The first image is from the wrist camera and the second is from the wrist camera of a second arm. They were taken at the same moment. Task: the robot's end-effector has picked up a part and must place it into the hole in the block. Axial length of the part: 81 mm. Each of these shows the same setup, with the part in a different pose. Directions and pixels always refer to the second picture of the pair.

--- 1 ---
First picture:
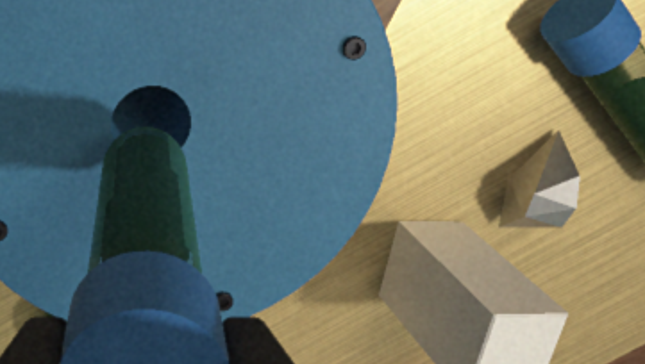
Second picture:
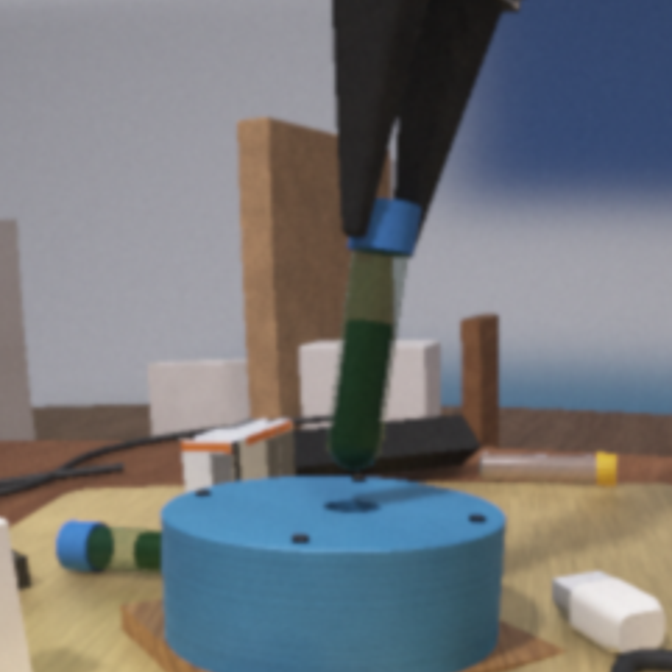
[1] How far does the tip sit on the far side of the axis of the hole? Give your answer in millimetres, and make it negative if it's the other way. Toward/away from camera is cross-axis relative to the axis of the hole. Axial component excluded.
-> 3.9

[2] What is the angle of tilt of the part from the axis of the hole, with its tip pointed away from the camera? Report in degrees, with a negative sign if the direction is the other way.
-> -4

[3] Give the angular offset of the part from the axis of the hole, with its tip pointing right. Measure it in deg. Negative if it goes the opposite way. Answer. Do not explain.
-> -6

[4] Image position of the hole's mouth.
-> (352, 506)

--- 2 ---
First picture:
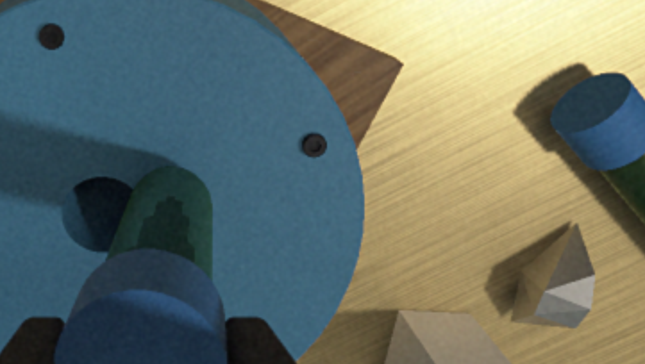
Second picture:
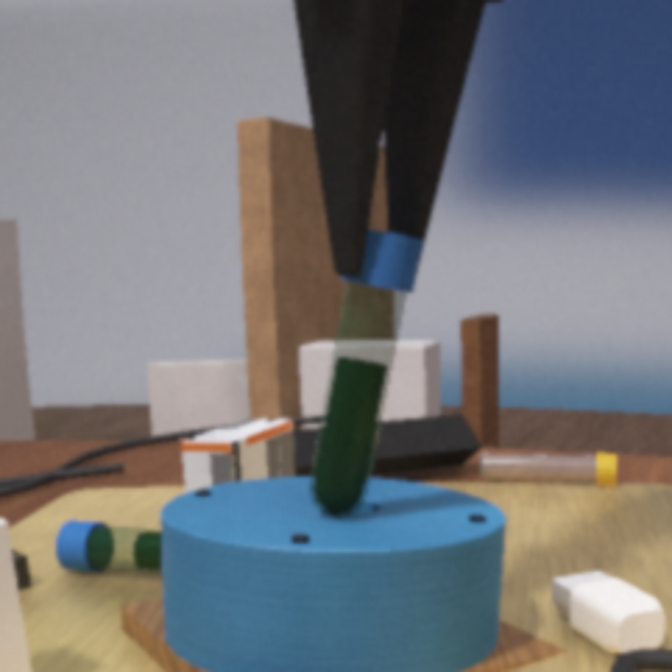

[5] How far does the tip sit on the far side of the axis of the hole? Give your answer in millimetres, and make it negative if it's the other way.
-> -14.3

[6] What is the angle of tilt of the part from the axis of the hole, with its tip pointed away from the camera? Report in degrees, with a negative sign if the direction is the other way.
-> 1

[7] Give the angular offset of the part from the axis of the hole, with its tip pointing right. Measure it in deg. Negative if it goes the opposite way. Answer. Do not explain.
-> -9

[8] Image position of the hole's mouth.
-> (352, 506)

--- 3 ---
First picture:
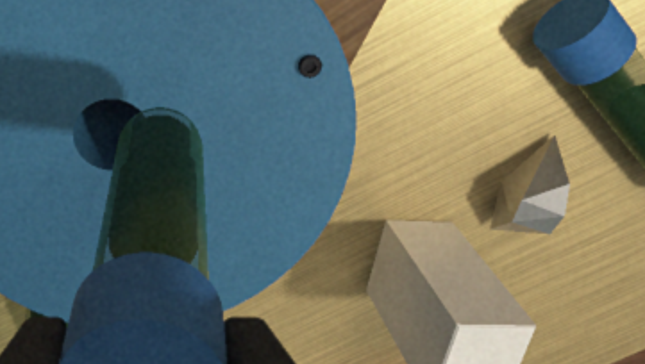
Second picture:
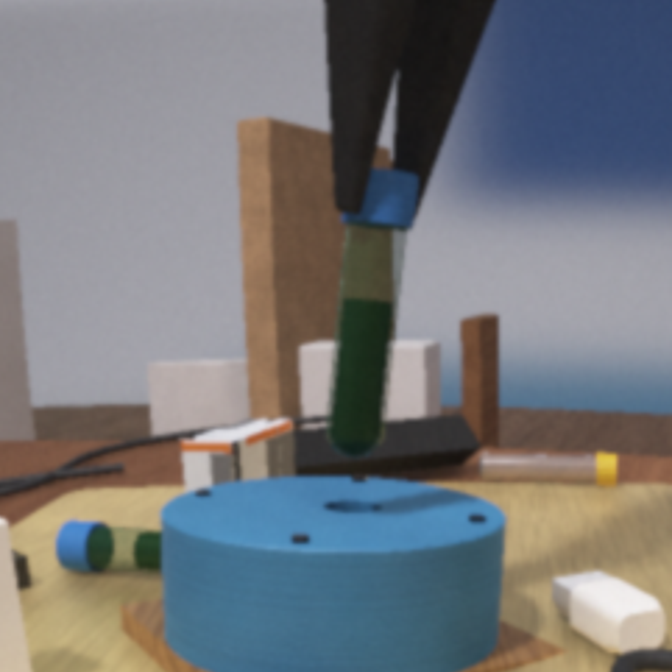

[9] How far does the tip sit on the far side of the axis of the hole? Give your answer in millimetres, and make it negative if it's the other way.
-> -12.8

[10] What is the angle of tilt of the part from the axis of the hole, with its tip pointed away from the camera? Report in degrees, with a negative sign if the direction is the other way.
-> -2

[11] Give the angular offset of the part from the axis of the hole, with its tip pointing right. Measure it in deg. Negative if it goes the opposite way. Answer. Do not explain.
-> -4

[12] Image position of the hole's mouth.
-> (352, 506)

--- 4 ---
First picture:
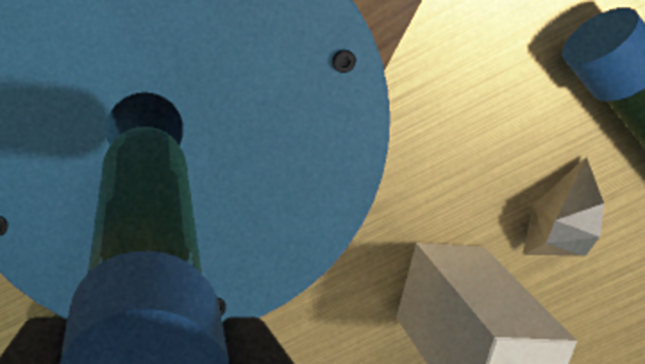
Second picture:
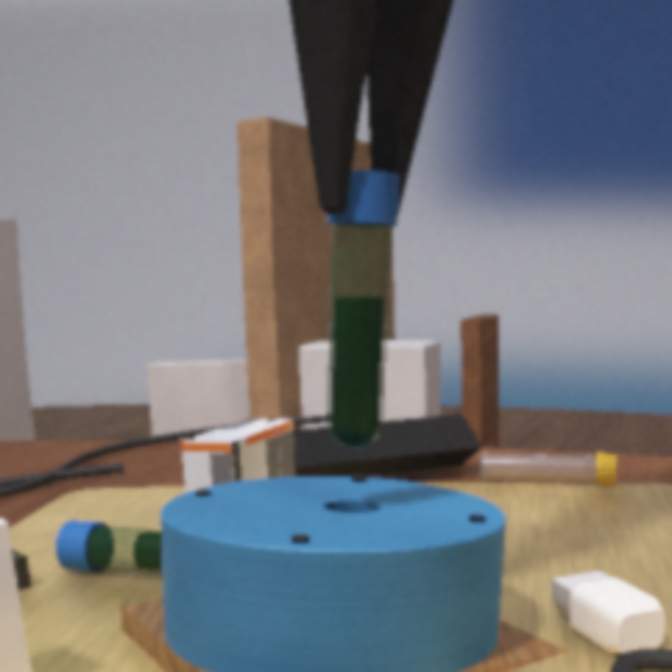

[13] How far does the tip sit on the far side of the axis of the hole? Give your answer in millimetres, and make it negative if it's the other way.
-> 0.0

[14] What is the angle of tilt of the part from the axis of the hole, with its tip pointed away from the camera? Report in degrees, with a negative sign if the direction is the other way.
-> 0

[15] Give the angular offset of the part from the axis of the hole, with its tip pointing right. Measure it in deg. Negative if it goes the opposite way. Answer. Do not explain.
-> 0

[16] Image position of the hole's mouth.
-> (352, 506)

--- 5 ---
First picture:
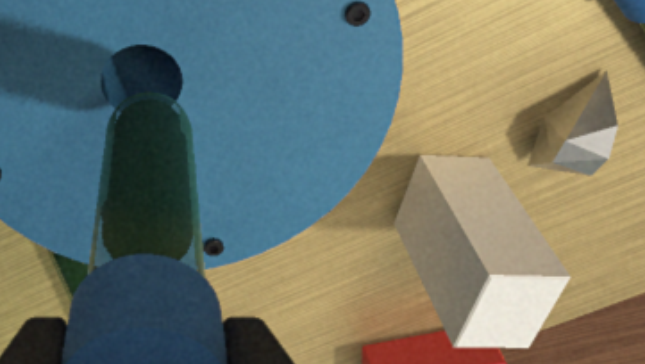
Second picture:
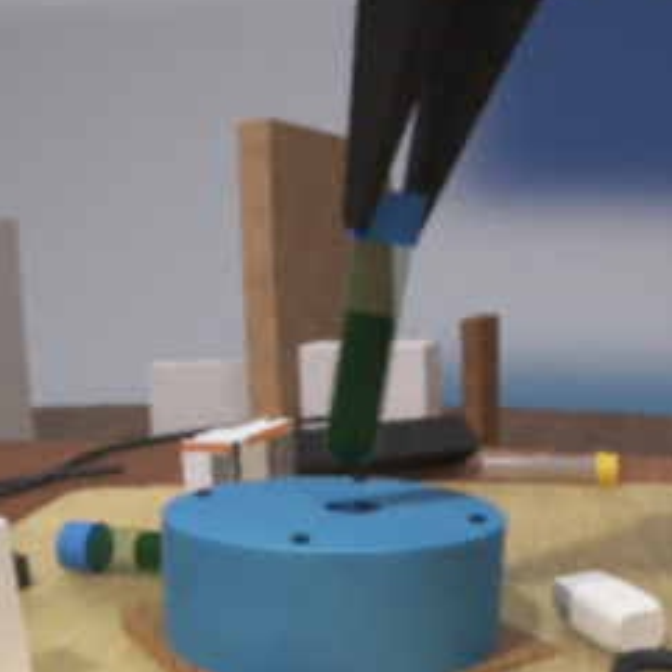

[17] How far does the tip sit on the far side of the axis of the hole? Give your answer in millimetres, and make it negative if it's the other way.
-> -0.7

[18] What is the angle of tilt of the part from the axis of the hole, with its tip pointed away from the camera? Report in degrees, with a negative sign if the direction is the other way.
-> 4

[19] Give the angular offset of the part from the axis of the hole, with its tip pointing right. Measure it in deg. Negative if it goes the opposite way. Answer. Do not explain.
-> -7

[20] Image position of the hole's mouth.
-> (352, 506)
